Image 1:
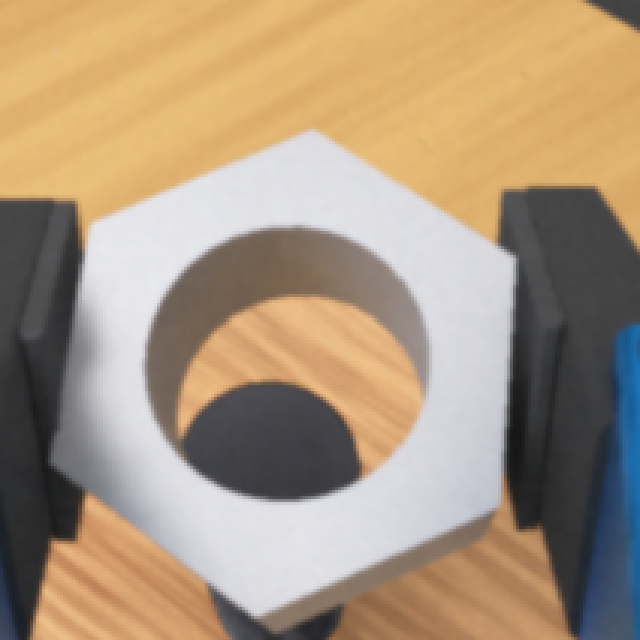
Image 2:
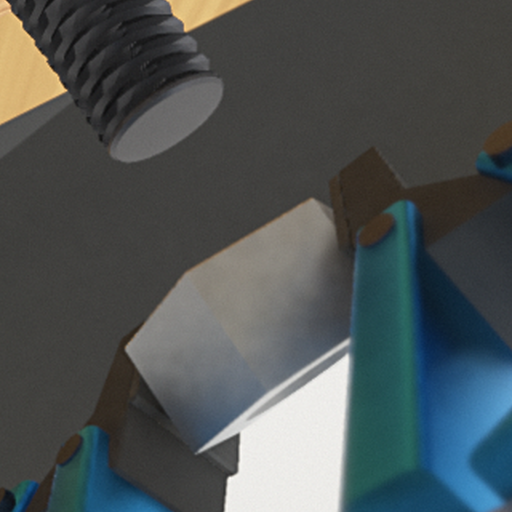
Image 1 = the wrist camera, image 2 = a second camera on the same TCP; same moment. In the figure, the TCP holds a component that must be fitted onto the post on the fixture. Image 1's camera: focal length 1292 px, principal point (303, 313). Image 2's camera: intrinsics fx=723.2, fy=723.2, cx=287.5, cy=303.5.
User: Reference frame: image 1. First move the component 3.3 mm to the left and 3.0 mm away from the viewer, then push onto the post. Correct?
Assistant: Not yet. Swing the component's tail end 4° to the right and 6° away from the viewer, pivoting on its leading end. Then make that move, and push it straight on.
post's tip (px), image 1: (267, 464)
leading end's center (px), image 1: (300, 412)
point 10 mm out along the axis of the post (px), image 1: (264, 434)
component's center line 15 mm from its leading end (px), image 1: (288, 366)
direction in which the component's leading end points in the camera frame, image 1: [0.06, 0.30, 0.95]
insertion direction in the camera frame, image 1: [0.00, 0.40, 0.92]
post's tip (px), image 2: (170, 123)
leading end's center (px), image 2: (239, 277)
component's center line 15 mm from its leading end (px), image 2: (300, 365)
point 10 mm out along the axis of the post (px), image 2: (208, 180)
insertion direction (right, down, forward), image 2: [-0.56, -0.83, 0.05]
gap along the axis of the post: 24.1 mm
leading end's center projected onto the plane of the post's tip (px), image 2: (143, 137)
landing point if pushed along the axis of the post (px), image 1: (301, 490)
